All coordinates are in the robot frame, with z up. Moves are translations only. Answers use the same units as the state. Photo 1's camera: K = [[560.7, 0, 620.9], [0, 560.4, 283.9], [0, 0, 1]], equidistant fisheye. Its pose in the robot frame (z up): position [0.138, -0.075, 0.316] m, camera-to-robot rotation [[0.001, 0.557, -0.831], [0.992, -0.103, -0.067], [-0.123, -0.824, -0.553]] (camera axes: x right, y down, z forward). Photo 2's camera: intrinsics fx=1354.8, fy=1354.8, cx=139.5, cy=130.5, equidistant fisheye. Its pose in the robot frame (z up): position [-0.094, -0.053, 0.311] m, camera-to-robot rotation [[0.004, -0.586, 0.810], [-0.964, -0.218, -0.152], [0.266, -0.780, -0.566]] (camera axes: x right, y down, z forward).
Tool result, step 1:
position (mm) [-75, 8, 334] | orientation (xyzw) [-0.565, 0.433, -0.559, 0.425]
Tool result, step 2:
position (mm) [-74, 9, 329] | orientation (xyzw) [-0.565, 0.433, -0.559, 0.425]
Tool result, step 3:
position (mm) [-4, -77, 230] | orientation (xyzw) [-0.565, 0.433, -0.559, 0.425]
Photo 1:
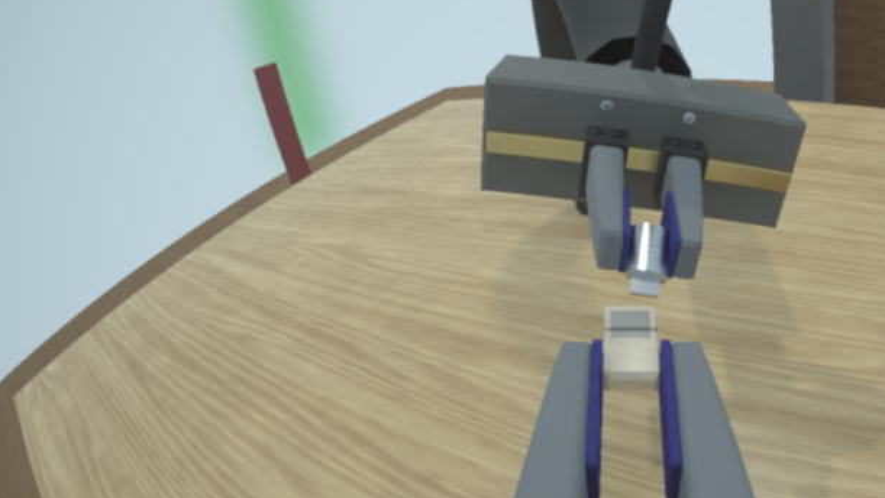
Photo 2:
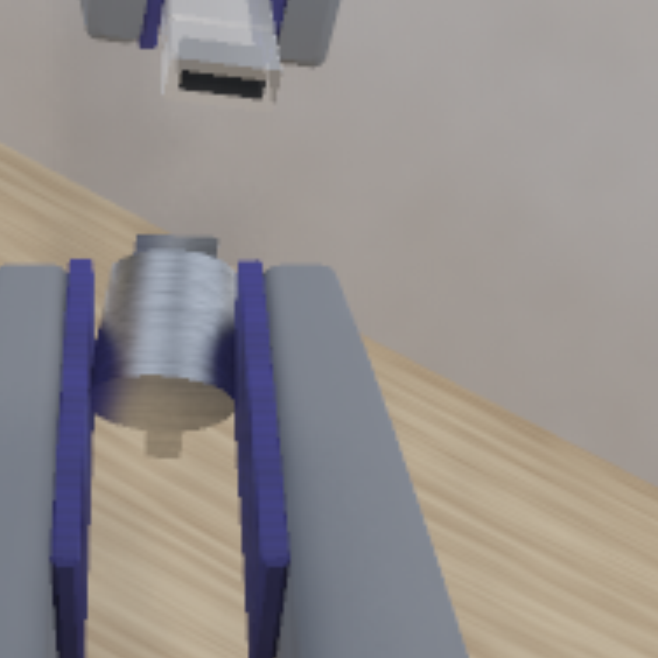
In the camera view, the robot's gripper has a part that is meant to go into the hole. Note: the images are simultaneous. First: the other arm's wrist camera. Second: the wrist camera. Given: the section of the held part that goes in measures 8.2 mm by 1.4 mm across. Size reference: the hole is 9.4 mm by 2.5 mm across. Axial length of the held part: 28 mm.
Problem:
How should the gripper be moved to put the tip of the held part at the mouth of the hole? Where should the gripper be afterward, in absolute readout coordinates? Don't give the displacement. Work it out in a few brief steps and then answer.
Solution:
Now at [-4, -77, 230]
Move by [19, -3, 8]
x: -4 + 19 = 15
y: -77 - 3 = -80
z: 230 + 8 = 238
Answer: [15, -80, 238]
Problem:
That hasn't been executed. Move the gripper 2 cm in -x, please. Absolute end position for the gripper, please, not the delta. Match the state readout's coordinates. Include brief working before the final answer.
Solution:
Now at [-4, -77, 230]
Move by [-20, 0, 0]
x: -4 - 20 = -24
y: -77 + 0 = -77
z: 230 + 0 = 230
Answer: [-24, -77, 230]
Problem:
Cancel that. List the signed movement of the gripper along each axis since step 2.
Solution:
[70, -86, -99]
